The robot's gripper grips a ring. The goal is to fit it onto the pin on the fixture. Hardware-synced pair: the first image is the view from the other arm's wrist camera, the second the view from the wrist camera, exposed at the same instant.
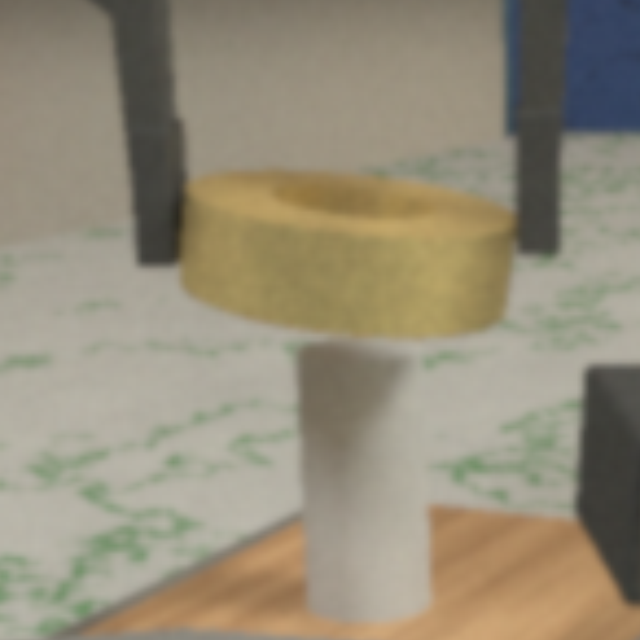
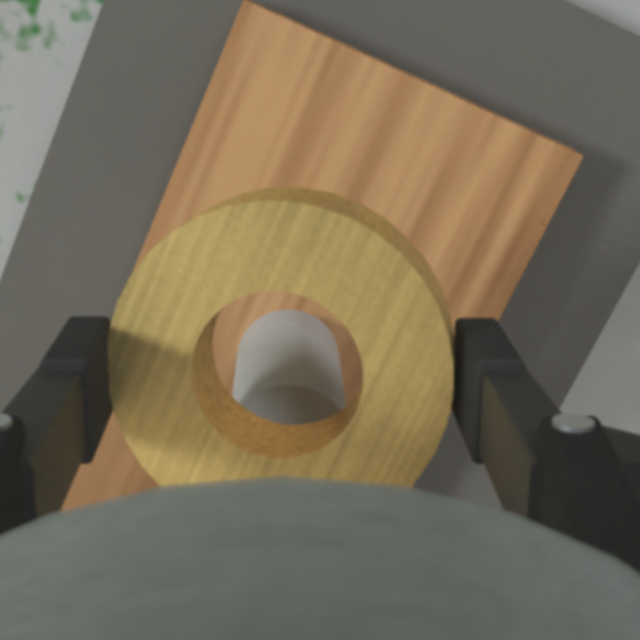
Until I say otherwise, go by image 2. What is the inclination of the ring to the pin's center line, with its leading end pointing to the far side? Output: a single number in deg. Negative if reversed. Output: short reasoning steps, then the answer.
Leading end at [291, 349]
10 mm back along its center line: [281, 367]
If it were straight, that would be at [291, 370]
The difference has a component of 3.6 px to the near side
At about 6.39 px/mm, that's 3.6 / 6.39 = 0.6 mm
Its back end leans asin(0.6 / 10) = 3° that way, so its leading end points to the far side
=> 3
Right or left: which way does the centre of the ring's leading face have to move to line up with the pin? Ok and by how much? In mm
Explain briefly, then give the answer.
Leading end at [291, 349], pin at [288, 442]
Gap along the axis ≈ 12.4 mm
Pushed straight on, it lands at [290, 325]
Its miss has a component of 3.7 px right
Scale that way ≈ 5.93 px/mm
Offset = 3.7 / 5.93 = 0.6 mm
=> 0.6 mm left
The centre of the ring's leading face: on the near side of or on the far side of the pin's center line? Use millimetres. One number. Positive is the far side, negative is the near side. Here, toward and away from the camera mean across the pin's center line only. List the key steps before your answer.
Image 2: leading end at [291, 349], pin at [288, 442]
Image 1: leading end at [342, 295], pin at [359, 348]
Let g be the gap along the axis, d the offset away from image 2's camera, and s the offset to the right in image 2
s ≈ 0.6 mm
In image 2 it looks -14.5 mm out along the axis: 0.4 g + 0.92 d = -14.5
In image 1 it looks 8.3 mm out along the axis: 0.98 g + 0.19 d + 0.02 s = 8.3
Solving: g = 12.6 mm, d = -21.2 mm
=> -21.2
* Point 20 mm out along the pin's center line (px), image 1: [354, 228]
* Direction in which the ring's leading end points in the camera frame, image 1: [-0.09, 0.95, 0.30]
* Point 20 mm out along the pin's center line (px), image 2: [289, 493]
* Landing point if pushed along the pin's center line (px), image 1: [345, 374]
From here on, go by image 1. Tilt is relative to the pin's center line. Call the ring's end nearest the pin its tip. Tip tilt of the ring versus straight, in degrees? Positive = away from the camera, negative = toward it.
+4°
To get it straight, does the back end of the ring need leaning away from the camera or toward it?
Away from the camera
